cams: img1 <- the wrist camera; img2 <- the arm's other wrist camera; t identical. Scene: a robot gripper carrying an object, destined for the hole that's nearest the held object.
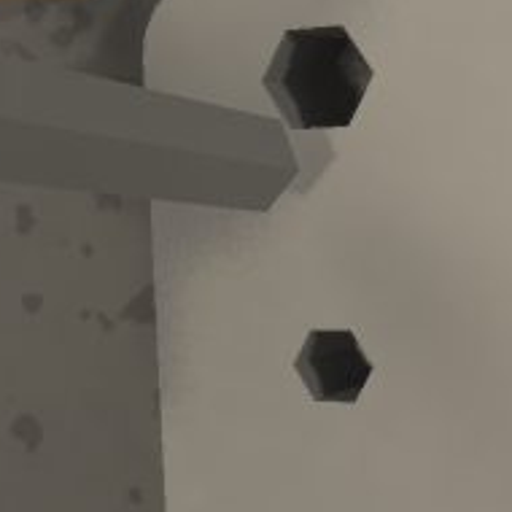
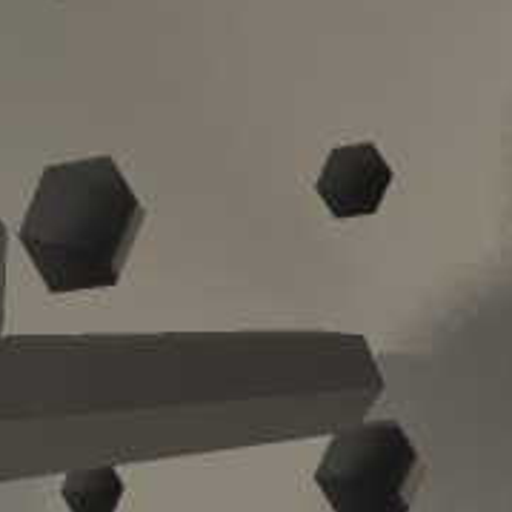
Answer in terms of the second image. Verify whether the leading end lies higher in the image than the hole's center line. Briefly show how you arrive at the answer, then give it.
Leading end at (332, 380), hole at (369, 473)
Gap along the axis ≈ 15.0 mm
Pushed straight in, it lands at (386, 386)
Its miss has a component of 87.6 px up in the image
Scale that way ≈ 8.93 px/mm
Offset = 87.6 / 8.93 = 9.8 mm
Answer: yes

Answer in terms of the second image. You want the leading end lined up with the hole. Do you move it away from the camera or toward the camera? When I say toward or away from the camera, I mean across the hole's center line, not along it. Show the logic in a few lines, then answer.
The second image: leading end at (332, 380), hole at (369, 473)
The first image: leading end at (248, 162), hole at (316, 77)
Let g be the gap along the axis, d the offset away from the second image's camera, and s the offset downward in the second image
s ≈ -9.8 mm
In the second image it looks 3.8 mm out along the axis: 0.37 g + 0.93 d + 0.06 s = 3.8
In the first image it looks 6.2 mm out along the axis: 0.35 g - 0.94 d + 0.03 s = 6.2
Solving: g = 15.1 mm, d = -1.3 mm
Answer: away

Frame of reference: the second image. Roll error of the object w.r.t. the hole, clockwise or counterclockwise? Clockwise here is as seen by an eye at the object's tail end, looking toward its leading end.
clockwise

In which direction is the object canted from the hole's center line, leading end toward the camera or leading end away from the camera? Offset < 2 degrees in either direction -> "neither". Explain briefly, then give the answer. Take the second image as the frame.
If it were straight, the object would be seen about 23° from end-on
It's seen about 23° from end-on
Its tail end leans 23 - 23 = 0°
Answer: neither

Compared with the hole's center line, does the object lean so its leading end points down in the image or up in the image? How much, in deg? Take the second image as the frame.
up, 5 degrees
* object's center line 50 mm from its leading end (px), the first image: (12, 120)
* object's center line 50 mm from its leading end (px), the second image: (85, 399)
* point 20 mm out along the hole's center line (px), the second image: (294, 472)
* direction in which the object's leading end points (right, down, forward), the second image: [0.58, -0.06, 0.81]
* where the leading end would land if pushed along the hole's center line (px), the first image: (299, 161)

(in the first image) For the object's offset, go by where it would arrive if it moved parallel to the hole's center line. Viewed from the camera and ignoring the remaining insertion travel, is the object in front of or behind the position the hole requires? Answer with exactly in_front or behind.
behind

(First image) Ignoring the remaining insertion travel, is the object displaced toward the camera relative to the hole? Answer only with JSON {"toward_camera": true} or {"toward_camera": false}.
{"toward_camera": false}
